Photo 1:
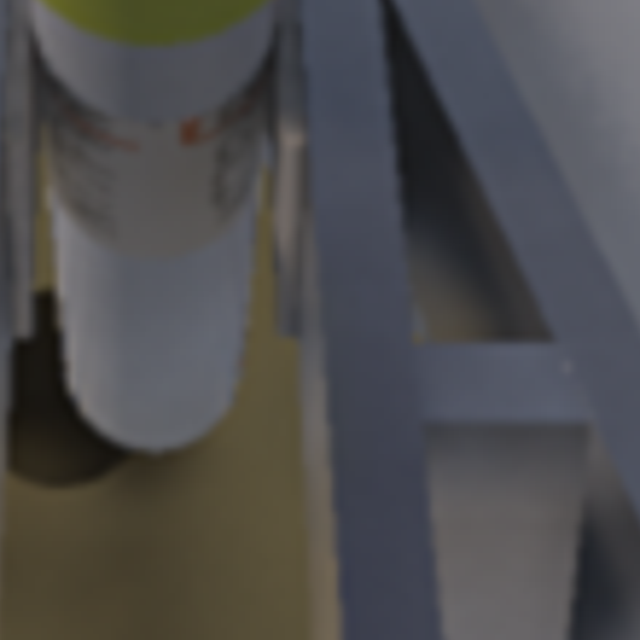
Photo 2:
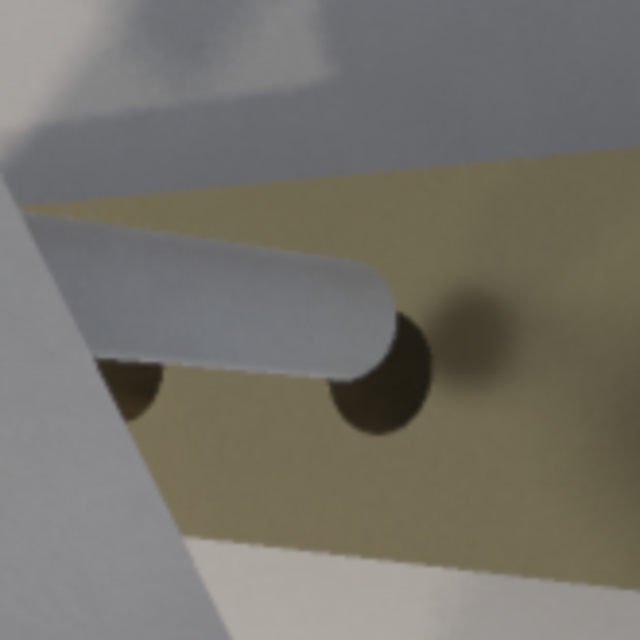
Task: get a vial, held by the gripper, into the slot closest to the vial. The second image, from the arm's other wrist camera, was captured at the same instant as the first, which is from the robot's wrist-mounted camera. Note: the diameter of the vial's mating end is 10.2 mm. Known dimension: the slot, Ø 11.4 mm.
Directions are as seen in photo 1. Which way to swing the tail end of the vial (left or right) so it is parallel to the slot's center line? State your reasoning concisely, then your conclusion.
Tip at (154, 360)
50 mm back along its center line: (154, 61)
If it were straight, that would be at (253, 133)
The difference has a component of 98.2 px left
At about 22.94 px/mm, that's 98.2 / 22.94 = 4.3 mm
Its tail end leans asin(4.3 / 50) = 5° that way, so its tip points right
Final answer: right
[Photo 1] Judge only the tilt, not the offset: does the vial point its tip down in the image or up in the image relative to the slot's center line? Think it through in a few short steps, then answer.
Tip at (154, 360)
50 mm back along its center line: (154, 61)
If it were straight, that would be at (253, 133)
The difference has a component of 71.1 px up in the image
At about 23.2 px/mm, that's 71.1 / 23.2 = 3.1 mm
Its tail end leans asin(3.1 / 50) = 4° that way, so its tip points down in the image
Final answer: down
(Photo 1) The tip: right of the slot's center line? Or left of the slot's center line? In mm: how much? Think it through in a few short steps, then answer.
Tip at (154, 360), slot at (60, 386)
Gap along the axis ≈ 8.0 mm
Pushed straight in, it lands at (142, 386)
Its miss has a component of 82.7 px right
Scale that way ≈ 16.68 px/mm
Offset = 82.7 / 16.68 = 5.0 mm
Final answer: 5.0 mm right
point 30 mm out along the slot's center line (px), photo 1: (94, 275)
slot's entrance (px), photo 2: (379, 371)
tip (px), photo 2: (354, 320)
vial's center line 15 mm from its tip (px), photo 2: (221, 304)
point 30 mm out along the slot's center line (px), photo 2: (139, 337)
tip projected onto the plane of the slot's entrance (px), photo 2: (412, 330)
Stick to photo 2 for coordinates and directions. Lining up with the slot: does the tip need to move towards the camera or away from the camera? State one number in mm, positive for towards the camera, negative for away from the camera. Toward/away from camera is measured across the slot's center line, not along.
-2.9
